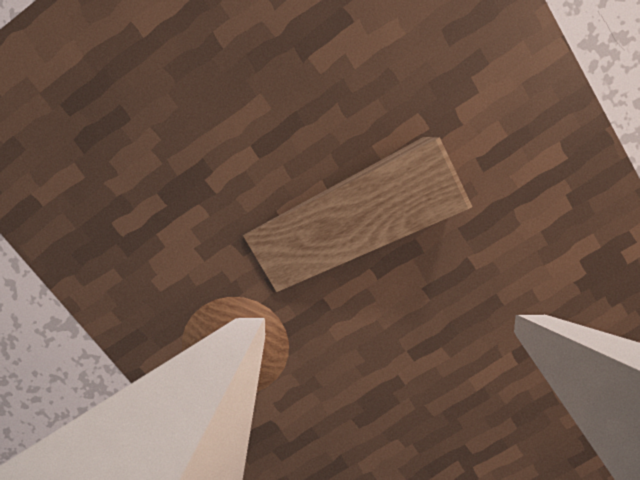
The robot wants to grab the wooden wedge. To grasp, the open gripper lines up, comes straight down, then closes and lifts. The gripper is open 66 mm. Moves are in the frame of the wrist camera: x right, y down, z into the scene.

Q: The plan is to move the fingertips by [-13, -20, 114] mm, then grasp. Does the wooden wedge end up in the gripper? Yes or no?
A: No

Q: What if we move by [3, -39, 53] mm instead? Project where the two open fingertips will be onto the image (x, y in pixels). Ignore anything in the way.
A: [289, 197] and [463, 196]

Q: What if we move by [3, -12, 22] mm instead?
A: [283, 274] and [495, 272]

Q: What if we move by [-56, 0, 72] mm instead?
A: [151, 294] and [309, 292]

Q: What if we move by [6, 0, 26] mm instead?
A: [292, 311] and [497, 308]
